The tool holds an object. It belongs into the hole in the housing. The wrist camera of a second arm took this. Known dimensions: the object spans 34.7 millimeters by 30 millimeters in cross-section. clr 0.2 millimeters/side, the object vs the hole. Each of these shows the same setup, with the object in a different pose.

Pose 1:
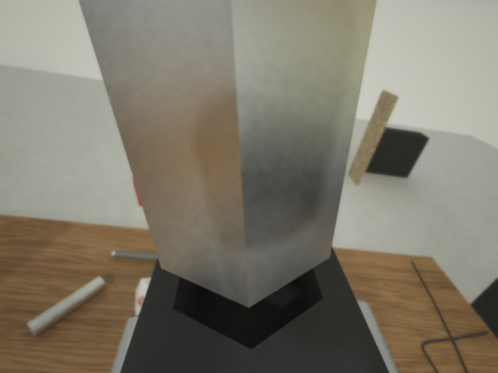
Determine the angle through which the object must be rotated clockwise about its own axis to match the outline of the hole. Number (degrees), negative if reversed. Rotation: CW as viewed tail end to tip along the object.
0

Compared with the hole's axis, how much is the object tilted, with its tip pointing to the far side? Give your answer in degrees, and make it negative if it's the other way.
0

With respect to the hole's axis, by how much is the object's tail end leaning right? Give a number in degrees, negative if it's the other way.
0

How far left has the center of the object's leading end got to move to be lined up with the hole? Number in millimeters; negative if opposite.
0.0
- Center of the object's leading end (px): (244, 230)
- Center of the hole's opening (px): (246, 269)
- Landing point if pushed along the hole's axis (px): (246, 269)

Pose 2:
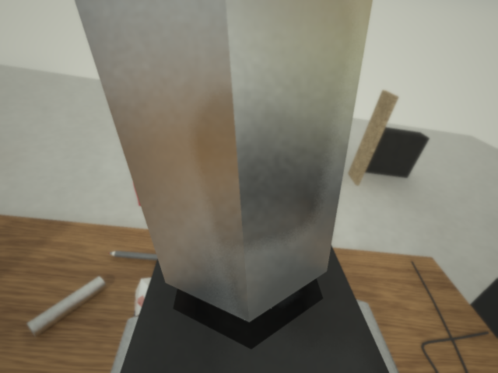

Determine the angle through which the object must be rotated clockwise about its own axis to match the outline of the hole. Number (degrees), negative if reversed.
0

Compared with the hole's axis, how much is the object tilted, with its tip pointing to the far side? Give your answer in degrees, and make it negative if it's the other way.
0

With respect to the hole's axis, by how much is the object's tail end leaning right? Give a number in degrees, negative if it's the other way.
0

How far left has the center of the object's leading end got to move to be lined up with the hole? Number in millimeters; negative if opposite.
-0.1
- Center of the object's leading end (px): (244, 243)
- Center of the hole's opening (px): (246, 269)
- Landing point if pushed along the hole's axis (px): (246, 269)

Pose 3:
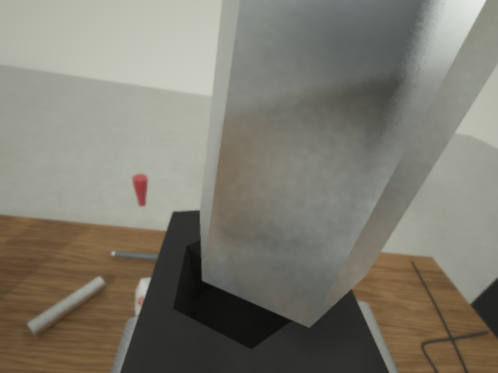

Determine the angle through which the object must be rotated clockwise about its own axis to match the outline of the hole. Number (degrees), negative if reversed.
7

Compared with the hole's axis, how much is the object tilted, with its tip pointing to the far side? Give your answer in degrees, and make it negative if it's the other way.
-1

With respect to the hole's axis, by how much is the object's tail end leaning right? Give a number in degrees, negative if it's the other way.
12

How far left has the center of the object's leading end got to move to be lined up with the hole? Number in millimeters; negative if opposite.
6.6
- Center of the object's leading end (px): (277, 241)
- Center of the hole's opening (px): (246, 269)
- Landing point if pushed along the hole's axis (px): (276, 278)

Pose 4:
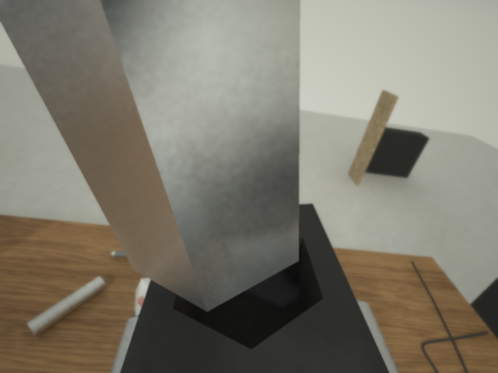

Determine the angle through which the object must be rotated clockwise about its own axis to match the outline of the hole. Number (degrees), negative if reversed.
-4

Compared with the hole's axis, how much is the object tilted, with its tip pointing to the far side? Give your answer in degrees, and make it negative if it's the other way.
2

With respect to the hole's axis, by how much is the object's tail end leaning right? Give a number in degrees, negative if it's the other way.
-4

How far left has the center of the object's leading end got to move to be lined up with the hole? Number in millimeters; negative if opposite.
-5.1
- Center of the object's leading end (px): (219, 231)
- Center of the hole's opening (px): (246, 269)
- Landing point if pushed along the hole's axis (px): (224, 269)

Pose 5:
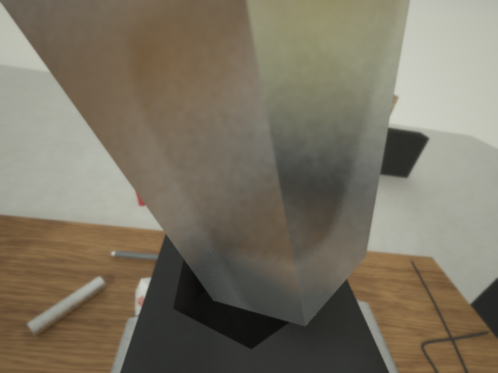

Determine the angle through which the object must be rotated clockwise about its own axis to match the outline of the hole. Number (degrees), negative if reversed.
6

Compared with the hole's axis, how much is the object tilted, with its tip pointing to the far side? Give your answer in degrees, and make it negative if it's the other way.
12

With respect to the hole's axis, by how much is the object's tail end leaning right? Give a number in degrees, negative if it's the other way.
-10

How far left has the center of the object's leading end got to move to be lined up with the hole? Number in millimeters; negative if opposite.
6.9
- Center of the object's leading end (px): (277, 242)
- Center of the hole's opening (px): (246, 269)
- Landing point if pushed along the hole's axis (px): (276, 267)

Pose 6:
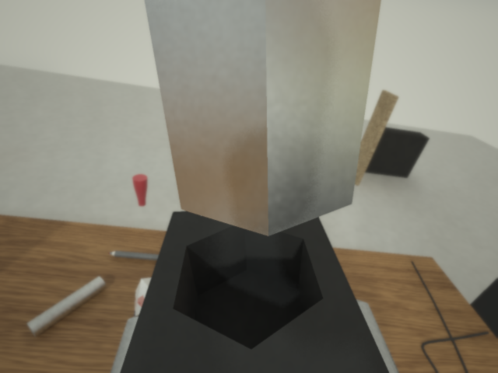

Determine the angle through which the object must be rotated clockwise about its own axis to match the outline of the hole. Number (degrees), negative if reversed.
-3

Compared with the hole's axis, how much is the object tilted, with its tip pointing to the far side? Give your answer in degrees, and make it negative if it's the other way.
-7

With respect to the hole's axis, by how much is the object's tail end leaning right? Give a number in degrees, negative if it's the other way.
0

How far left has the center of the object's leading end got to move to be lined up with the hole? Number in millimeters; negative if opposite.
4.2
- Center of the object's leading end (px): (263, 186)
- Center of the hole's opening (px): (246, 269)
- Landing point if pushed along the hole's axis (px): (264, 253)
